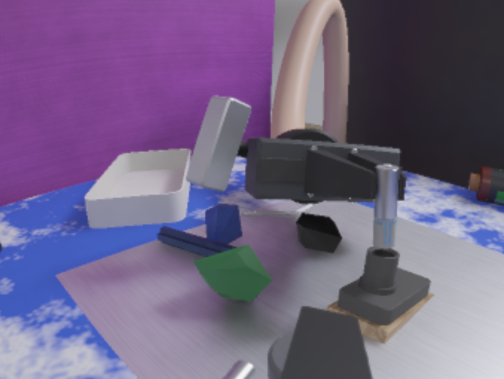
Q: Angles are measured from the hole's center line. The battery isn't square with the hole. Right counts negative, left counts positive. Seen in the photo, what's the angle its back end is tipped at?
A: 6°
